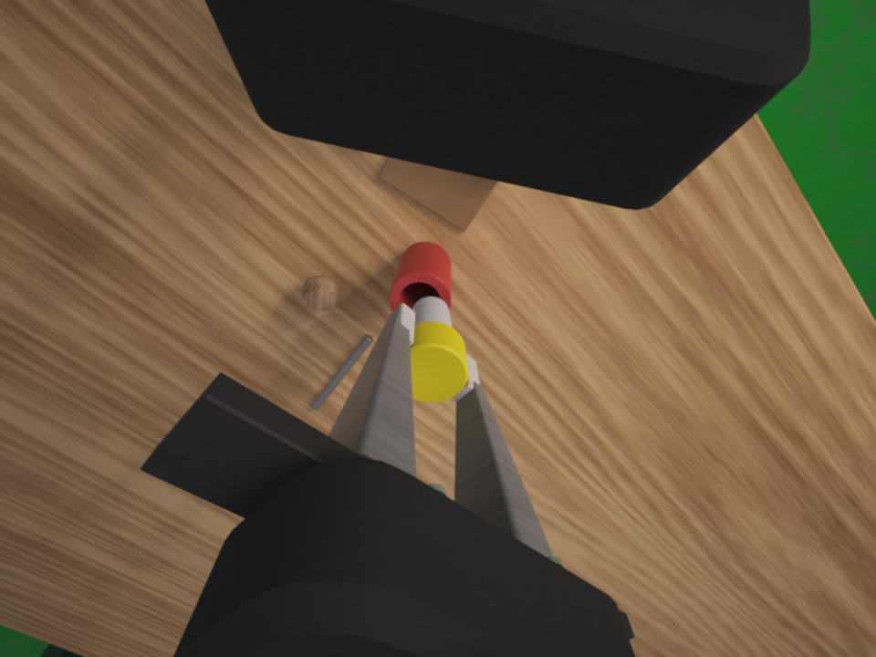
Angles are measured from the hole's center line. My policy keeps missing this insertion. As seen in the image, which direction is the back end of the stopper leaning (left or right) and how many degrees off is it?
Right, 3.1 degrees

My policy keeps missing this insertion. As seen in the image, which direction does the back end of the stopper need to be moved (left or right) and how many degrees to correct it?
Left, 3.1 degrees

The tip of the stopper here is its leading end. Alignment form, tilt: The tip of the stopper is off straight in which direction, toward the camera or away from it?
The tip is off straight by 2.2° toward the camera.

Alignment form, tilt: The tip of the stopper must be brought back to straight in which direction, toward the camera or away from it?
The tip must be brought back 2.2° away from the camera.

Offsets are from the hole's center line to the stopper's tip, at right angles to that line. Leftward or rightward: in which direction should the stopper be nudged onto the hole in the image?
Leftward

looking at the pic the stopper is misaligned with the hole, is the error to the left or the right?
to the right

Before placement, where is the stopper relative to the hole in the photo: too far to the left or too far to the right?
It's too far to the right.
